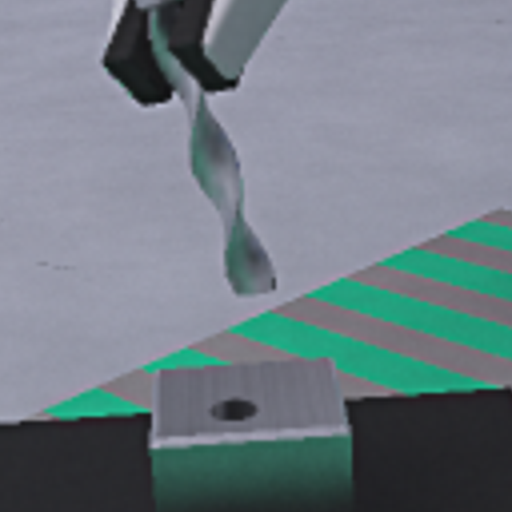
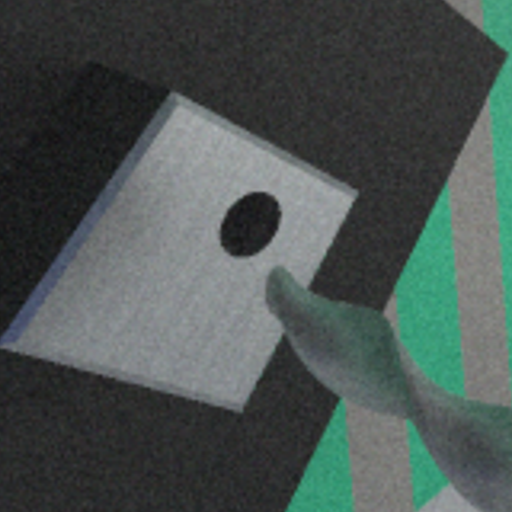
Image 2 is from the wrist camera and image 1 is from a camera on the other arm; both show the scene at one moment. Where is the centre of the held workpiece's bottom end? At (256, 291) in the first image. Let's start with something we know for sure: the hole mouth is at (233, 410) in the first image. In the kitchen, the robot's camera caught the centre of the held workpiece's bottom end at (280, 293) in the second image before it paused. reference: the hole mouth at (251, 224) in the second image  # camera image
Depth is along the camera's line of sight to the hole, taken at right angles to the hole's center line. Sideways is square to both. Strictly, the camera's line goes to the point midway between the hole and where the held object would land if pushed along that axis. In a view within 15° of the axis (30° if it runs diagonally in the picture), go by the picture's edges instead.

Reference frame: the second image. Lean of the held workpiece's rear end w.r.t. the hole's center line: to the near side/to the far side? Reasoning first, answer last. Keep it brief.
Leading end at (280, 293)
20 mm back along its center line: (415, 395)
If it were straight, that would be at (396, 364)
The difference has a component of 37.1 px to the far side
At about 7.71 px/mm, that's 37.1 / 7.71 = 4.8 mm
Its rear end leans asin(4.8 / 20) = 14° that way, so its leading end points to the near side
=> Far side
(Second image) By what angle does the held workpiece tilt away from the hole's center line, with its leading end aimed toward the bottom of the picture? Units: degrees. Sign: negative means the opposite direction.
-4
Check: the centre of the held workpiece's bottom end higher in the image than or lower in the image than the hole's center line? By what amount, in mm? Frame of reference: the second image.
Lower, 4.4 mm
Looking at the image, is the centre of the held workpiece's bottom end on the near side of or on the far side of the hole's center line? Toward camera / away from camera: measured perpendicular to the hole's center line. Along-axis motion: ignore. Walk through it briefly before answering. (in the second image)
The second image: leading end at (280, 293), hole at (251, 224)
The first image: leading end at (256, 291), hole at (233, 410)
Let g be the gap along the axis, d the offset away from the second image's camera, and s the offset downward in the second image
s ≈ 4.4 mm
In the second image it looks 6.5 mm out along the axis: 0.55 g + 0.84 d - 0.03 s = 6.5
In the first image it looks 19.0 mm out along the axis: 0.89 g + 0.04 d + 0.45 s = 19.0
Solving: g = 19.3 mm, d = -4.8 mm
=> Near side
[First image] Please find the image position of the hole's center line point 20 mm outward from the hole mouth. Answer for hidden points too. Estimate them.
(225, 299)
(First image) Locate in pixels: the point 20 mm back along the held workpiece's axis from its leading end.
(219, 177)
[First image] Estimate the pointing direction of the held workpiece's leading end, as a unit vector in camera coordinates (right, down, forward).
[0.30, 0.91, 0.27]
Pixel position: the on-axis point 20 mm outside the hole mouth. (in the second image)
(339, 271)
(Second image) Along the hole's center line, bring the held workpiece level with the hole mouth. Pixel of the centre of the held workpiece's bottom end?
(198, 243)
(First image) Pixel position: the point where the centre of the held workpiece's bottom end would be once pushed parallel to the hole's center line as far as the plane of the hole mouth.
(262, 397)
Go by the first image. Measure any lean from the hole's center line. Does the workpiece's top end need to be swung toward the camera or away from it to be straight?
The top end needs to be swung toward the camera.
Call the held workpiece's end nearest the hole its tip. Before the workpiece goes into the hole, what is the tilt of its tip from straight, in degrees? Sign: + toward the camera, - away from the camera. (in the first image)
+5°
